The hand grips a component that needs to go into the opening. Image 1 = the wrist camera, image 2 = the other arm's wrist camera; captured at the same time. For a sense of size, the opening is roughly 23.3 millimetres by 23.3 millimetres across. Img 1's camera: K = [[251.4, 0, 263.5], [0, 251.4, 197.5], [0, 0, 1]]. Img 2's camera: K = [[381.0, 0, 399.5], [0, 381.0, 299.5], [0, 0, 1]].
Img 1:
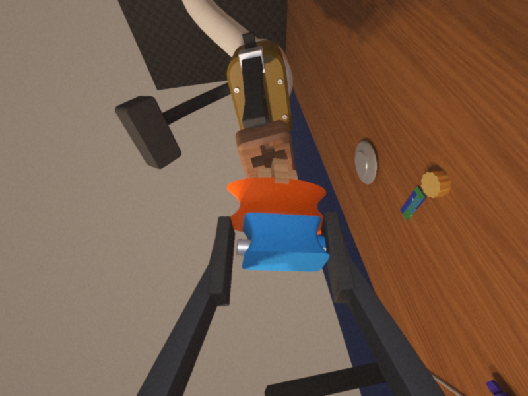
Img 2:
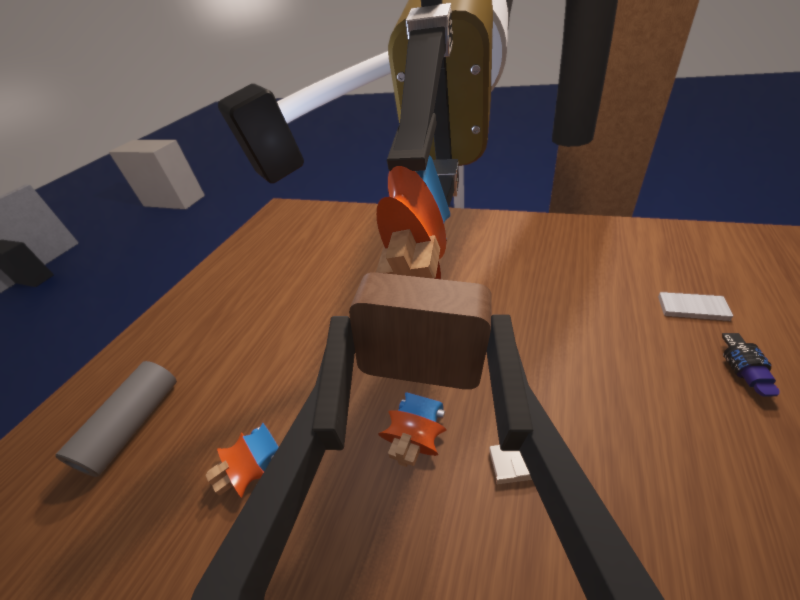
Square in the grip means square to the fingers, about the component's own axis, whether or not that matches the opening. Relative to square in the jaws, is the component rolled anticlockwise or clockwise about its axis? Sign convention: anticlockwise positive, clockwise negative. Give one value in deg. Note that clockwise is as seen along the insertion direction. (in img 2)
-12
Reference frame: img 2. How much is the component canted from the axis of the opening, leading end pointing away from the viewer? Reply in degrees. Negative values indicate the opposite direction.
8
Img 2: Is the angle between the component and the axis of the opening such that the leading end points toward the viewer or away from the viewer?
away
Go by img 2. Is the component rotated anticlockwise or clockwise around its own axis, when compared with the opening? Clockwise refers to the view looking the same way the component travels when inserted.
clockwise
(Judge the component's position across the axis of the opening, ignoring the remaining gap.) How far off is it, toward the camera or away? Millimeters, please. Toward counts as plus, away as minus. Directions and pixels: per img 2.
-2 mm
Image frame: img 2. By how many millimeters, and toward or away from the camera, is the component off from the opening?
2 mm away from the camera.
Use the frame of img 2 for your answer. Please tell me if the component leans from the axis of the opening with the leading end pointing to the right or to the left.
right
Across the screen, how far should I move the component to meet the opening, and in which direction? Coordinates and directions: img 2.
5 mm to the right
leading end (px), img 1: (275, 172)
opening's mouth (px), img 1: (269, 158)
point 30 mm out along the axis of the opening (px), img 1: (280, 192)
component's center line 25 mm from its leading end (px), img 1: (279, 207)
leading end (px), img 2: (404, 276)
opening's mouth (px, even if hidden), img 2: (409, 313)
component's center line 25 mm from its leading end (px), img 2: (414, 233)
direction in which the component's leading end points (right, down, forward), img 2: [-0.18, 0.76, -0.62]
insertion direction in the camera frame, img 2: [-0.19, 0.66, -0.72]
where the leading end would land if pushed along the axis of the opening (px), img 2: (394, 312)
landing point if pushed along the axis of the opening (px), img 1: (268, 151)
